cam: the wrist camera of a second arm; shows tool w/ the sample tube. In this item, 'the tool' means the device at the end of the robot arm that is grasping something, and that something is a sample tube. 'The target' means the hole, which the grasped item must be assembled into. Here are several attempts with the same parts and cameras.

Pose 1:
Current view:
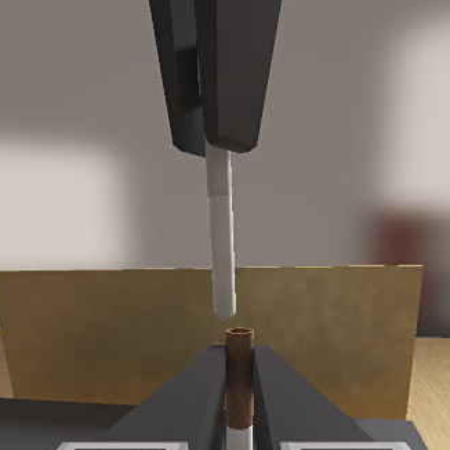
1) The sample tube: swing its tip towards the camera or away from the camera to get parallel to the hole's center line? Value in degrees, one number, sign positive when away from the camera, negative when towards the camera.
-2.5
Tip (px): x=225, y=319
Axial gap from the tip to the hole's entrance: 5 mm

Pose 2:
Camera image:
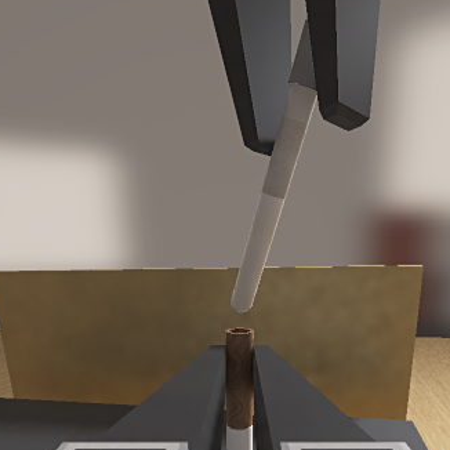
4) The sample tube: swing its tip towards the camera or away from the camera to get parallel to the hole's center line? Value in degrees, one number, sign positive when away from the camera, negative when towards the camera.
-15.1
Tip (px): x=238, y=311
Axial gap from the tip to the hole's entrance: 8 mm

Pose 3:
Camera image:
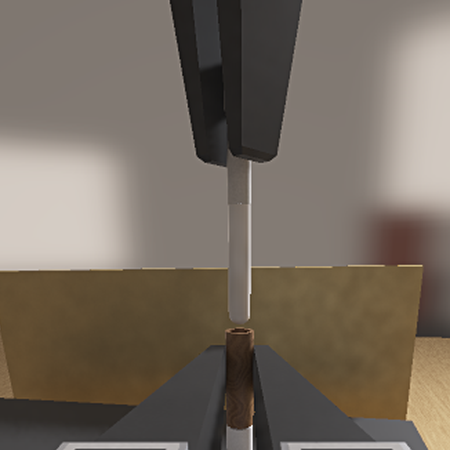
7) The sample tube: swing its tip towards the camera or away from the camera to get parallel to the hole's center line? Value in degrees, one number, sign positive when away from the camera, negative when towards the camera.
0.0
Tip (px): x=239, y=324
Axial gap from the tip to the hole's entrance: 3 mm

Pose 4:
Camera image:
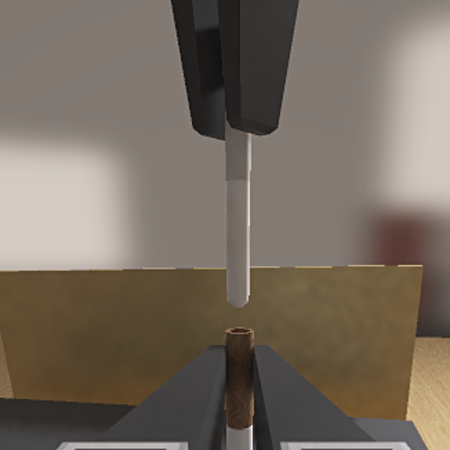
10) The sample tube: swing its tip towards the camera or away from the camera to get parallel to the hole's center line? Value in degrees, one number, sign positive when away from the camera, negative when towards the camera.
-2.6
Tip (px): x=237, y=307
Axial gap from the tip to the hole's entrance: 10 mm

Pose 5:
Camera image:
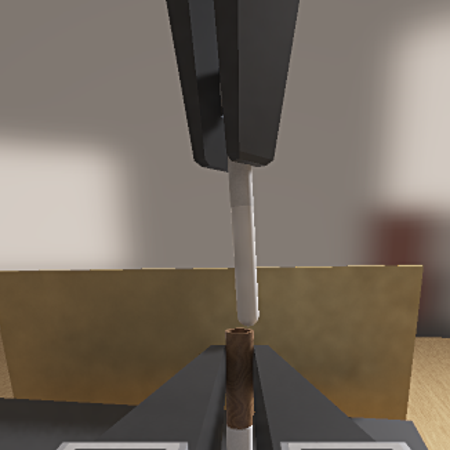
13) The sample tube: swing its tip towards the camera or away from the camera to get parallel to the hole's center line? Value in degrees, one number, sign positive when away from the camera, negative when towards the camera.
3.1
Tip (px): x=248, y=325
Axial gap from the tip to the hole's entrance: 2 mm

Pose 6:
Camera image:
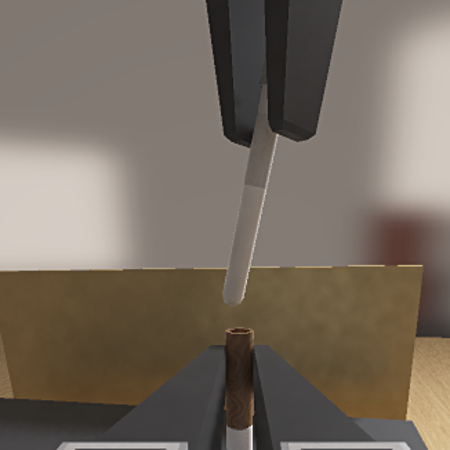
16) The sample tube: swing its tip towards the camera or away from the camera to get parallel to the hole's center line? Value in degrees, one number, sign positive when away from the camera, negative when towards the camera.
-4.9
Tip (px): x=231, y=305
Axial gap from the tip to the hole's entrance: 10 mm

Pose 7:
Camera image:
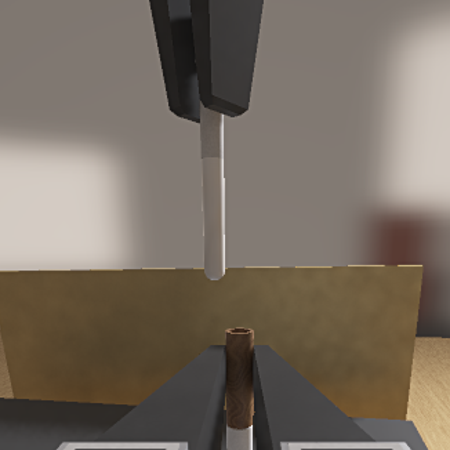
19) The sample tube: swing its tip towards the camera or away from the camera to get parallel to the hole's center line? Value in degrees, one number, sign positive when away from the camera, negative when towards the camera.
0.0
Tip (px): x=214, y=280
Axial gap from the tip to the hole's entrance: 19 mm

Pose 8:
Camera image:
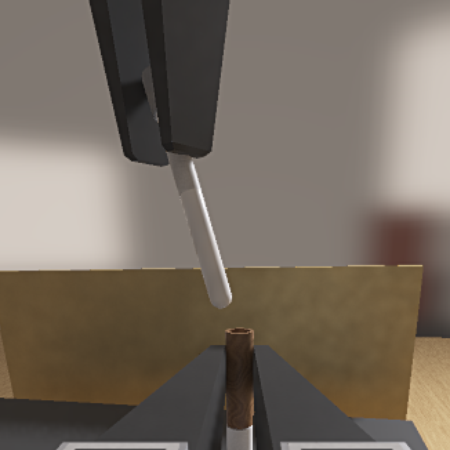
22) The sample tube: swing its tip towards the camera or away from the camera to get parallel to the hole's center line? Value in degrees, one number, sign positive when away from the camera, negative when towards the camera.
14.6
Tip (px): x=223, y=307
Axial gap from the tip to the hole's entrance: 10 mm
